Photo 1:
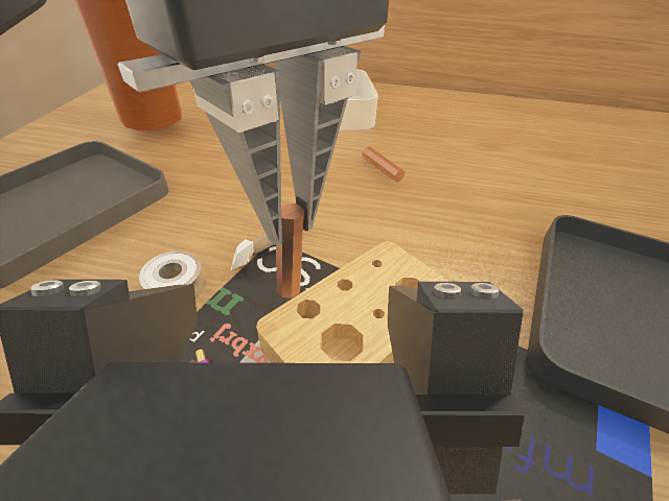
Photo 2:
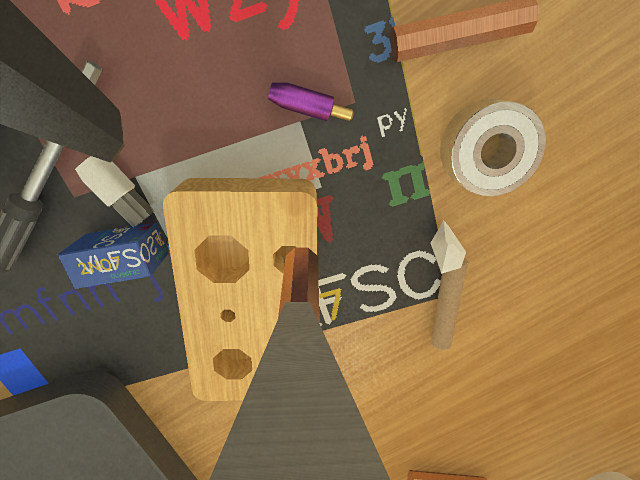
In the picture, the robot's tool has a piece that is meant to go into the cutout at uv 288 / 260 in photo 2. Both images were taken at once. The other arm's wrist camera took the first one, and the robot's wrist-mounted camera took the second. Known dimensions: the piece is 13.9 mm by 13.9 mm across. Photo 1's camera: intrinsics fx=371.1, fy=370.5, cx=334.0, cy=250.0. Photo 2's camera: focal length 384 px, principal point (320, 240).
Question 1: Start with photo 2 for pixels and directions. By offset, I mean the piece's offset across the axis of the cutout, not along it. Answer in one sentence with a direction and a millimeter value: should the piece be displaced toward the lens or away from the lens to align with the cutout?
It should be displaced 10 mm away from the lens.
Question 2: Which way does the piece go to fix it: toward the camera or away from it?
Away from the camera, 10 mm.
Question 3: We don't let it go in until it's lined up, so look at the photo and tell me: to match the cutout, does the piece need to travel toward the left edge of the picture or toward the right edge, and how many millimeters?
Toward the left edge, 6 mm
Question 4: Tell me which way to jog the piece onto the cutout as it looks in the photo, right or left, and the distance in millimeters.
Left, 6 millimeters
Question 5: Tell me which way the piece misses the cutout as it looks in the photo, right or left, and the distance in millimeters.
Right, 6 millimeters
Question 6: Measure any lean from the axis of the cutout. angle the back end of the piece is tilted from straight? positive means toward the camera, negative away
-5°
